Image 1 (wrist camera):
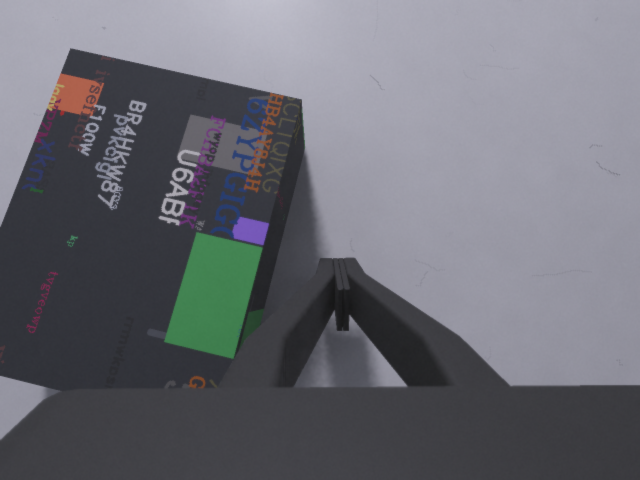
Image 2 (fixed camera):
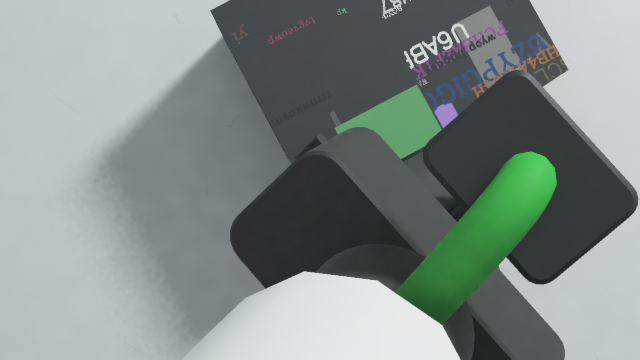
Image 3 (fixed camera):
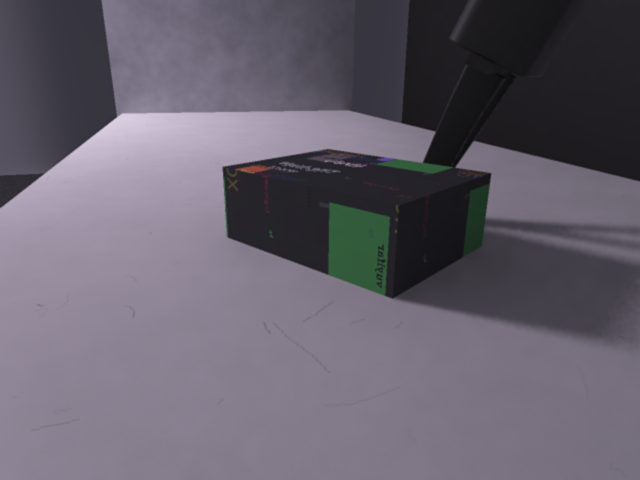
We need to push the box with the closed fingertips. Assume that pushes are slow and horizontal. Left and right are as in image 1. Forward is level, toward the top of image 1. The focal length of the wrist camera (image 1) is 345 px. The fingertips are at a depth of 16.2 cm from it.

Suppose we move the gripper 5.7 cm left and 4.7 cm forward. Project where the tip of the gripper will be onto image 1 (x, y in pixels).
(220, 179)

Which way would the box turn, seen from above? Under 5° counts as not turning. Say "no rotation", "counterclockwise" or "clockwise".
counterclockwise

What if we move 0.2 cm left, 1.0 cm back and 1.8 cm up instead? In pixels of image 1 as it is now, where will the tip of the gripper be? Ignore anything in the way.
(336, 296)

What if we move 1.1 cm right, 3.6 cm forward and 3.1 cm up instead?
(369, 181)
